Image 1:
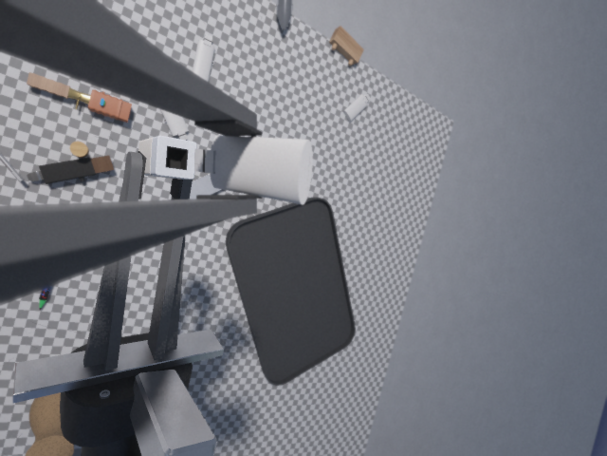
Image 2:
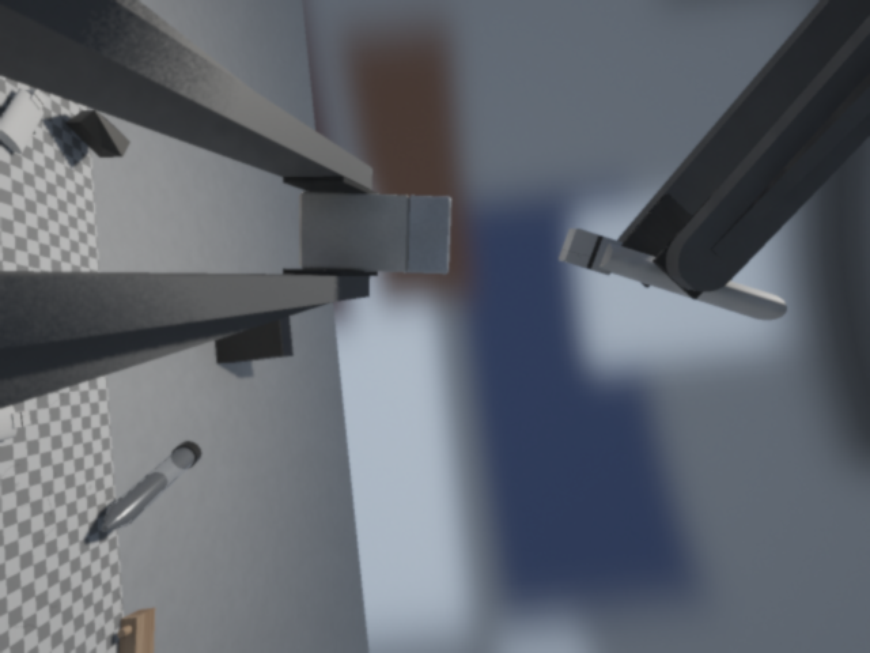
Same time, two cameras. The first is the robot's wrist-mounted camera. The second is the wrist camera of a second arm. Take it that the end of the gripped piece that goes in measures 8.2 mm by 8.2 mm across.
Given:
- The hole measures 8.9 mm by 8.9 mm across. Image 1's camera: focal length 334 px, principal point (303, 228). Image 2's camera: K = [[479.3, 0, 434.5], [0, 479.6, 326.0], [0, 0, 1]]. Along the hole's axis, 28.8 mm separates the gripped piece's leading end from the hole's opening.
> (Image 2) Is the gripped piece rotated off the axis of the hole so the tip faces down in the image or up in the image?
Up
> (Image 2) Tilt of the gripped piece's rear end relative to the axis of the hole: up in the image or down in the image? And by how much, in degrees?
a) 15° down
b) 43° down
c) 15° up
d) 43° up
a
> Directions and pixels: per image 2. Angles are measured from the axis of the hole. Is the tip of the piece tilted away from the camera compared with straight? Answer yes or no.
yes
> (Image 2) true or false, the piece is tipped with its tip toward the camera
false
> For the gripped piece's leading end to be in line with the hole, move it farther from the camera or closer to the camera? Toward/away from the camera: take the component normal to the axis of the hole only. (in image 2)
Farther
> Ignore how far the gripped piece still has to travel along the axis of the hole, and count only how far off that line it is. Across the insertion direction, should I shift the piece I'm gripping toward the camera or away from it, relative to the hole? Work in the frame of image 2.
I should shift it away from the camera.
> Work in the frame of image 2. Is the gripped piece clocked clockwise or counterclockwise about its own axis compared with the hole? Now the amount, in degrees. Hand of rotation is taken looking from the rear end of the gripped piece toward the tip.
Counterclockwise, 5°
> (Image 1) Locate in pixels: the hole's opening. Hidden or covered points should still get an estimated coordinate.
(177, 158)
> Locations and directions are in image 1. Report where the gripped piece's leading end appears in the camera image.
(203, 160)
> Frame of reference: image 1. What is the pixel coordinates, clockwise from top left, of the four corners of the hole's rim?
(167, 146), (187, 150), (186, 169), (166, 166)
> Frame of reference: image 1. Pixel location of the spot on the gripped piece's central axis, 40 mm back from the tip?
(282, 170)
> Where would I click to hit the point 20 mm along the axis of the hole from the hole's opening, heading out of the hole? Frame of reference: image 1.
(193, 157)
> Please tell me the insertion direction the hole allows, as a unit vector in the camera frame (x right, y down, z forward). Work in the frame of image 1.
[-0.62, -0.13, 0.77]
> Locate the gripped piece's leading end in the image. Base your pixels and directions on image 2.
(567, 244)
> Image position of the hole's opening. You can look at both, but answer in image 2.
(448, 238)
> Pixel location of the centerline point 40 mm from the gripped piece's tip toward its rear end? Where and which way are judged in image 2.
(724, 294)
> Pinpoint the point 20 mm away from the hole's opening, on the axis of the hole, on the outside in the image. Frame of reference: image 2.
(529, 241)
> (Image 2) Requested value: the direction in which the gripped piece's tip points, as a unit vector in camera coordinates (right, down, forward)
[-0.95, -0.30, 0.00]
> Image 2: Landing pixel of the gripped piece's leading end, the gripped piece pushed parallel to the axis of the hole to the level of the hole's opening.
(448, 240)
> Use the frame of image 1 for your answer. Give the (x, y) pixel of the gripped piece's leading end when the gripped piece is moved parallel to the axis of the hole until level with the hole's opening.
(178, 161)
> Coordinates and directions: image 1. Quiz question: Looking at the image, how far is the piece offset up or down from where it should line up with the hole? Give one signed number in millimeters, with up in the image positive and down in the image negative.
-1.6 mm
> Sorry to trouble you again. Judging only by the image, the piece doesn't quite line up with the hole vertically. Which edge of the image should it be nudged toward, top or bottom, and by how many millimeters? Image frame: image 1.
Top, 1.6 mm
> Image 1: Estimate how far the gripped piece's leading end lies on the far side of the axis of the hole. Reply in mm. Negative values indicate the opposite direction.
+0.2
